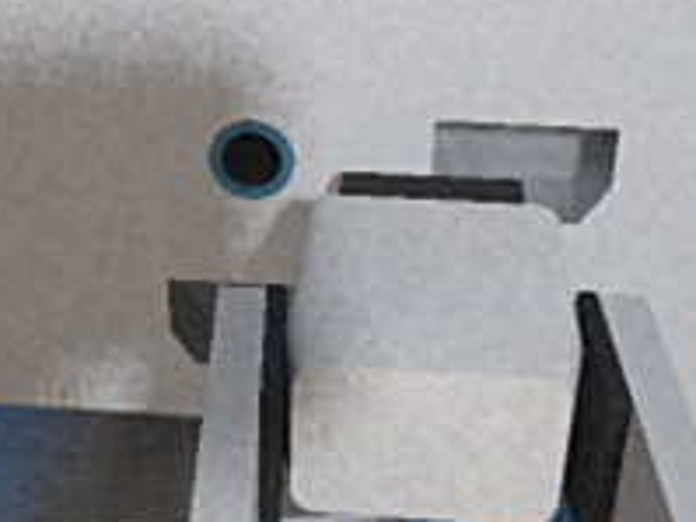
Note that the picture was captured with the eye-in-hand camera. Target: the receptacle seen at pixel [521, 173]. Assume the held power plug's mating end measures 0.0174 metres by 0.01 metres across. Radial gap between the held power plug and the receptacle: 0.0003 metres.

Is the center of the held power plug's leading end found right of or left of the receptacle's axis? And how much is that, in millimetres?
Left, 9.4 mm
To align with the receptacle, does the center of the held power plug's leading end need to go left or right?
Right
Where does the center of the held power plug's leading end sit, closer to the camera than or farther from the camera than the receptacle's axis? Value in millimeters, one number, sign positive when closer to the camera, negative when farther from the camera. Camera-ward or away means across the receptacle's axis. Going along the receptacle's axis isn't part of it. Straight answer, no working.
-2.7
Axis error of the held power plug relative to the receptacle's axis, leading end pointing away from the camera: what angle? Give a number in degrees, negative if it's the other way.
0.6
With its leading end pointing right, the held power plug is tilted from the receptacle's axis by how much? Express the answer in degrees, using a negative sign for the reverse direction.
-0.1
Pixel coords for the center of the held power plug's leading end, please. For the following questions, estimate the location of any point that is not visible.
(428, 220)
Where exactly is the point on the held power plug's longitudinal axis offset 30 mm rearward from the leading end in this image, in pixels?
(427, 388)
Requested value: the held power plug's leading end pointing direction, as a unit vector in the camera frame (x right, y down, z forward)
[0.09, -0.51, 0.86]
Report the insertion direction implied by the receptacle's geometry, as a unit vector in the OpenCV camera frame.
[0.09, -0.52, 0.85]
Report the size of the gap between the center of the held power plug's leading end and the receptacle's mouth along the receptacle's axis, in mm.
3.5 mm
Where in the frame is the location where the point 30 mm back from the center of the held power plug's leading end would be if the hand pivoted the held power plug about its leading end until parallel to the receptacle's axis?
(427, 392)
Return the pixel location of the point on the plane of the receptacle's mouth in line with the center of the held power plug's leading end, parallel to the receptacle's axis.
(428, 204)
